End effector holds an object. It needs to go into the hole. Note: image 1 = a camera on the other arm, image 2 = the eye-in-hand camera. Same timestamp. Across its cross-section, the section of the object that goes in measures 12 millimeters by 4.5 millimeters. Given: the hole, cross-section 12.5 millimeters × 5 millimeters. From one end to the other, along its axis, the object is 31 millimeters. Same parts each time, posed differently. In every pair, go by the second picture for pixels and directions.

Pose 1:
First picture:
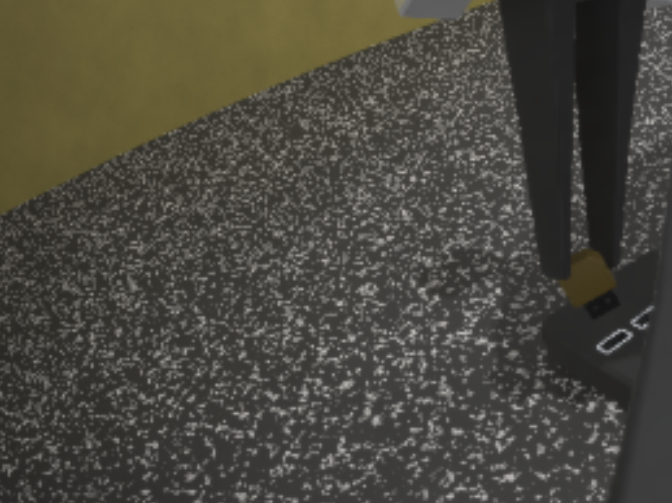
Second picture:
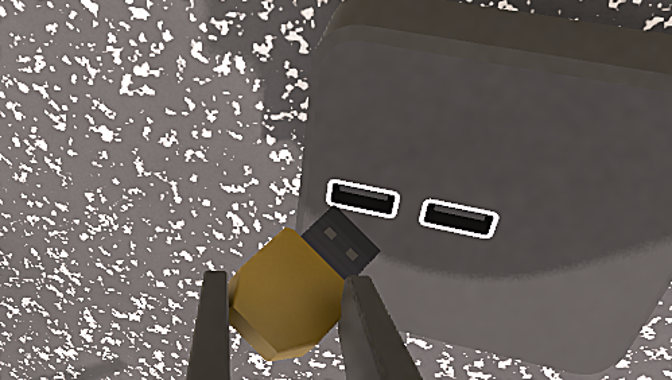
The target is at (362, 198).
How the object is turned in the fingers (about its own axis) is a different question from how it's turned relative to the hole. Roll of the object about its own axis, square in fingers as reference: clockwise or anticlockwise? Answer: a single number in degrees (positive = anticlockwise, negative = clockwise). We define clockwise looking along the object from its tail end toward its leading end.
-23
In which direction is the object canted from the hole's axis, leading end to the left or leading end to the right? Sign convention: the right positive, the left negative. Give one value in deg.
20
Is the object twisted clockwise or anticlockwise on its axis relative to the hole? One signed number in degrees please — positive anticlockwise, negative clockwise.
-26

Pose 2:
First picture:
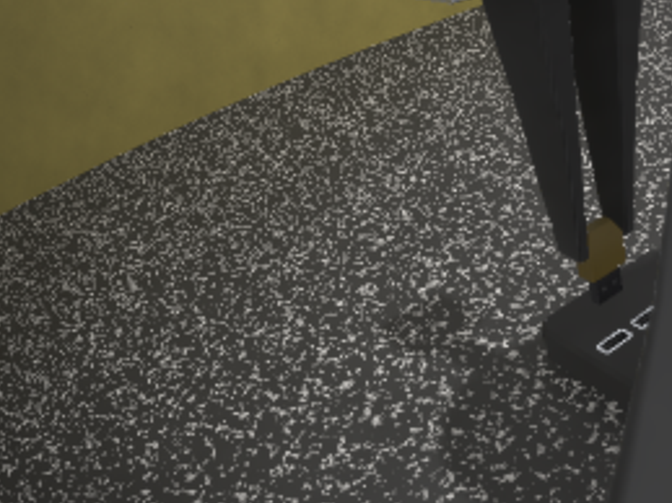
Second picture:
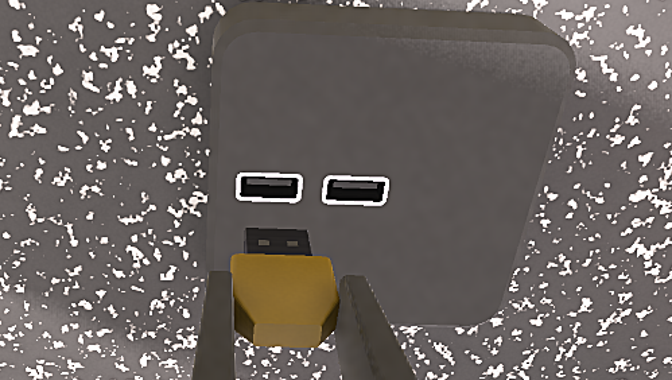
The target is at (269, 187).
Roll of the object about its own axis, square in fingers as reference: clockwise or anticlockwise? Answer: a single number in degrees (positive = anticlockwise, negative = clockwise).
0
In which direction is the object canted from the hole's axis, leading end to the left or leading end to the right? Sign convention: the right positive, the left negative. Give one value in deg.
0
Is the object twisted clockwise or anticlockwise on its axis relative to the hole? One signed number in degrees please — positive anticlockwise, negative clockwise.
0

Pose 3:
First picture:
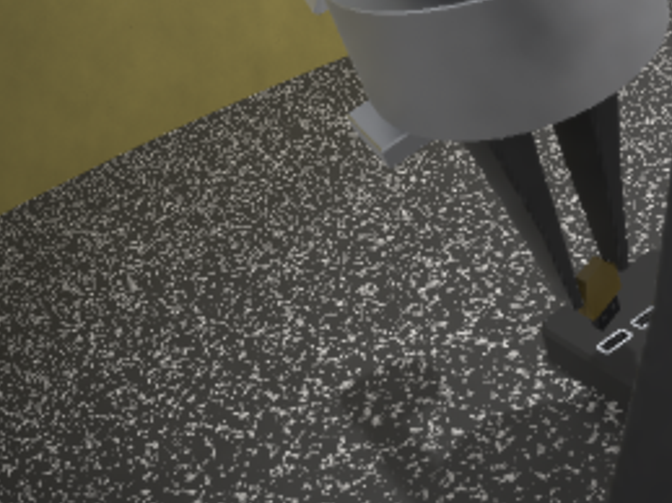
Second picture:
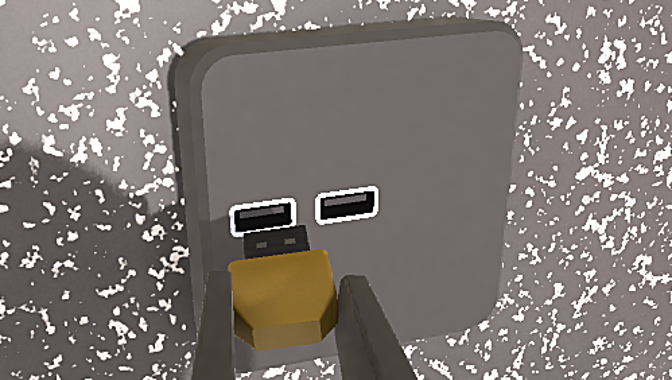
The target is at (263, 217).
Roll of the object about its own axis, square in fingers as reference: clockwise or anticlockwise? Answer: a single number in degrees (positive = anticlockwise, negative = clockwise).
11
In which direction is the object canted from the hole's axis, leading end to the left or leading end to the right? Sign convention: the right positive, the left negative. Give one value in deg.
15
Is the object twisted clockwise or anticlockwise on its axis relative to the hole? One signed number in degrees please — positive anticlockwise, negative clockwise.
7

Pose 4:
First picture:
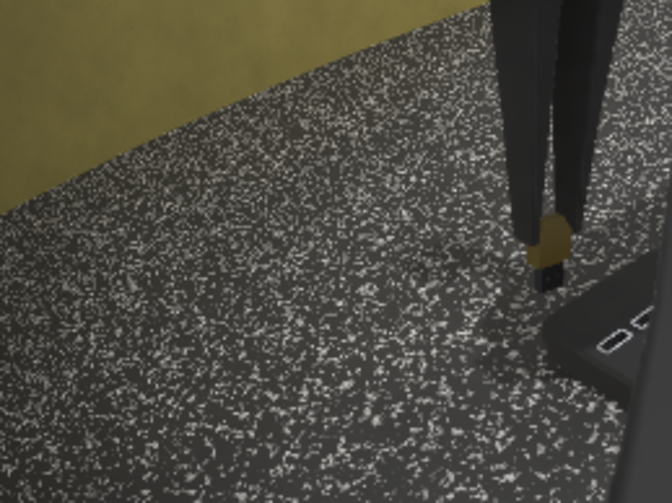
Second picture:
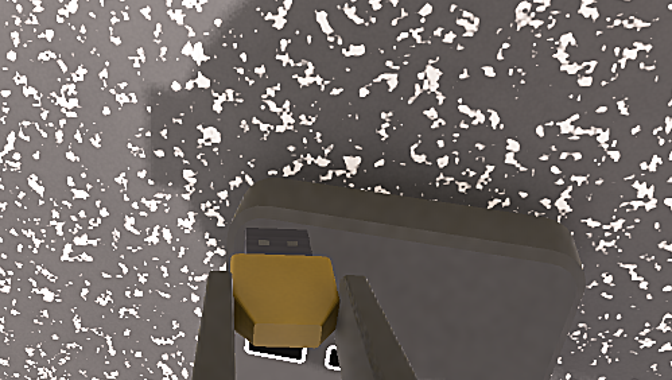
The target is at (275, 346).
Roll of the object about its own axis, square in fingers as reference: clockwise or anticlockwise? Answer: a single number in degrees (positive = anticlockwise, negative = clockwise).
0
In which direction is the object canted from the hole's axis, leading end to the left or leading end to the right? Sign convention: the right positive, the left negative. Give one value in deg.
-13
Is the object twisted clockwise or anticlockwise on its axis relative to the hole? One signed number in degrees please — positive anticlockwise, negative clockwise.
1

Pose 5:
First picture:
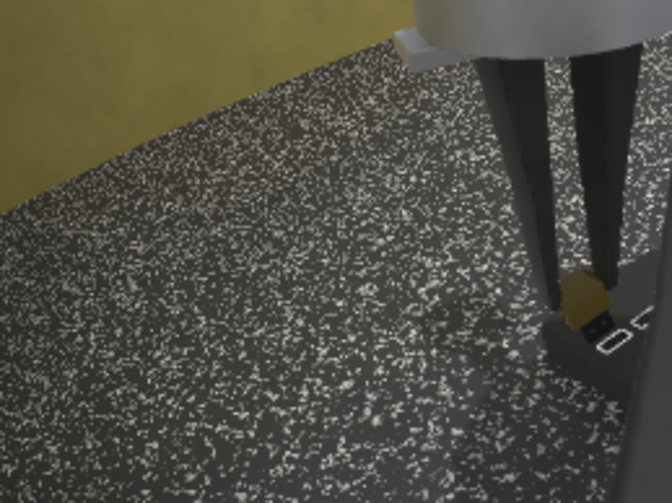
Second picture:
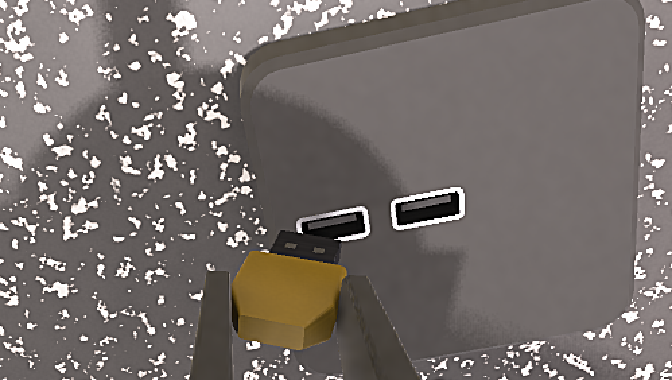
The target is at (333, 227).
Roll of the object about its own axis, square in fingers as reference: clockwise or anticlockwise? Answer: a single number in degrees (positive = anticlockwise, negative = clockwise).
1
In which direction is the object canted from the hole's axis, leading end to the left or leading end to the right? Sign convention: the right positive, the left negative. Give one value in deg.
16
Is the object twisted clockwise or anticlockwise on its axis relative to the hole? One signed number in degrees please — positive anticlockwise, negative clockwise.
-15

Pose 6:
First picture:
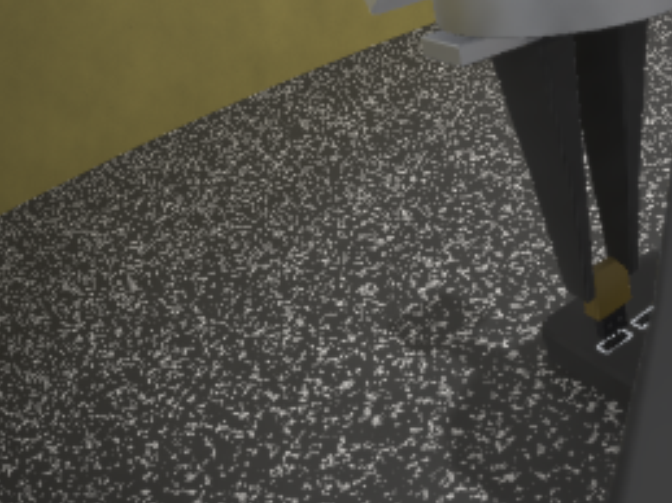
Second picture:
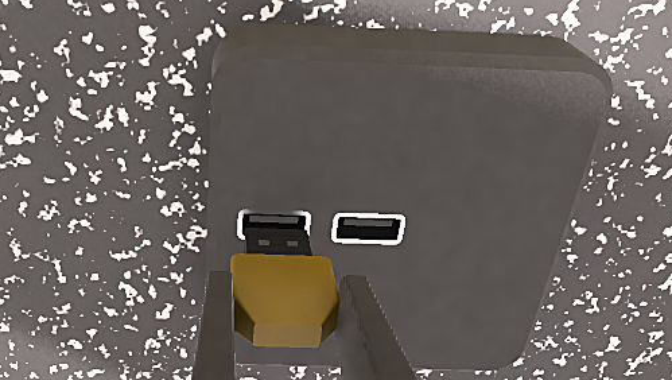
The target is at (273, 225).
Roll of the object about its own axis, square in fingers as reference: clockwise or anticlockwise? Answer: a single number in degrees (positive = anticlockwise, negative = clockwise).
0
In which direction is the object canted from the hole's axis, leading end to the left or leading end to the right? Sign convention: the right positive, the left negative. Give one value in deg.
0
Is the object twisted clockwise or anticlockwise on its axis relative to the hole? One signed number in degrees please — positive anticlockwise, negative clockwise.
0
